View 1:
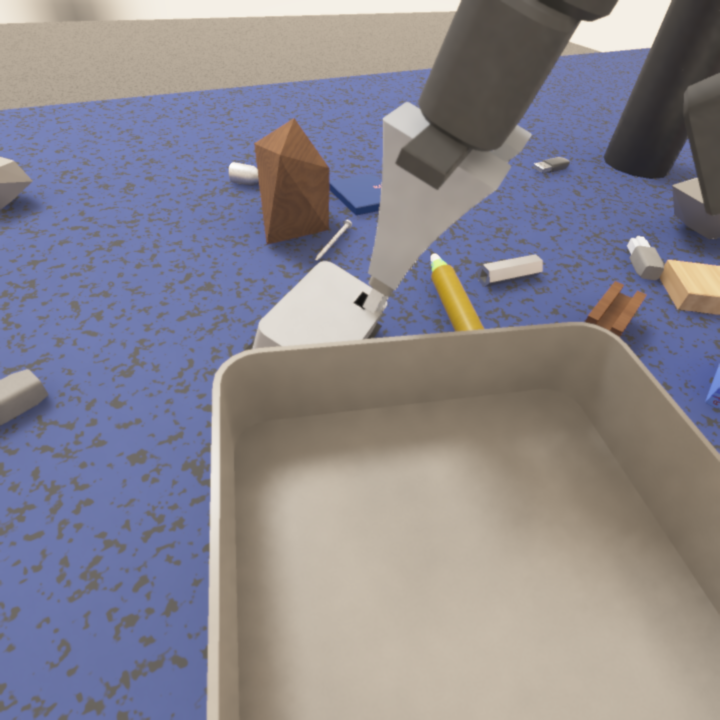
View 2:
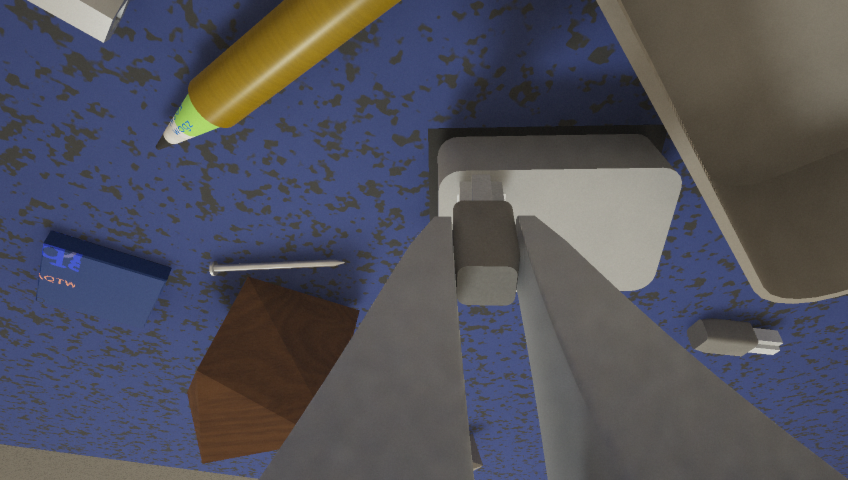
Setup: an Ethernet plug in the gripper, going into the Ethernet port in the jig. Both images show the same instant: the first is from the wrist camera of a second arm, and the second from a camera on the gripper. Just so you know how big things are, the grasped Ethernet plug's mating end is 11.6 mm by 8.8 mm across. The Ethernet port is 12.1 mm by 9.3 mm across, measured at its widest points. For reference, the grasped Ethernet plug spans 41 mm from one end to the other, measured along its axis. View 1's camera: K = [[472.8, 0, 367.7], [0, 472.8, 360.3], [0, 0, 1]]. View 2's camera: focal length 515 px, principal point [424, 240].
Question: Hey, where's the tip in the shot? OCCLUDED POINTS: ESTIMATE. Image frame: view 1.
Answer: [372, 304]

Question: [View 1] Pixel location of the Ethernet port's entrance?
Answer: [363, 300]

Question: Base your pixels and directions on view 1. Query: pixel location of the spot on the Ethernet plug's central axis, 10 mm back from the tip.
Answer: [379, 291]

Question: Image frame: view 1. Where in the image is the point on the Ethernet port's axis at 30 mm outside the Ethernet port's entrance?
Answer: [383, 259]

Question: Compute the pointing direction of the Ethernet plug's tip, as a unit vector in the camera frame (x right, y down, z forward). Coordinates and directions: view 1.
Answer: [-0.35, 0.60, 0.72]

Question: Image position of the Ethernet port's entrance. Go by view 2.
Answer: [480, 207]

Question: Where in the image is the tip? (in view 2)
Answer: [480, 191]

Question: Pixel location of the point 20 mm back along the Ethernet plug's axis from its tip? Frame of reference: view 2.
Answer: [482, 231]

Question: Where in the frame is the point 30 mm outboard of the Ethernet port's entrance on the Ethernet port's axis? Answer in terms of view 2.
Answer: [491, 272]

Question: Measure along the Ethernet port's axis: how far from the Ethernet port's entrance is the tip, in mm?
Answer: 0.4 mm

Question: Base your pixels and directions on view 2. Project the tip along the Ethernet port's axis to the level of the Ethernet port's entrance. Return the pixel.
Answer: [479, 190]

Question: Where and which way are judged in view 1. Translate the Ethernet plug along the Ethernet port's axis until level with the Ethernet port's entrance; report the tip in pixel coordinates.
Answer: [372, 305]

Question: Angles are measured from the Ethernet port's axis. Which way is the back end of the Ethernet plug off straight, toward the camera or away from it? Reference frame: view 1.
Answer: Away from the camera, by 2°.

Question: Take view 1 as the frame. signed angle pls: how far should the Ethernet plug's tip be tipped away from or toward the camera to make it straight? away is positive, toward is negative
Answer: +2°

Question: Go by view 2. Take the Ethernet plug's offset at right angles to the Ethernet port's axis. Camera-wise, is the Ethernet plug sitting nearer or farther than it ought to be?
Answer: nearer
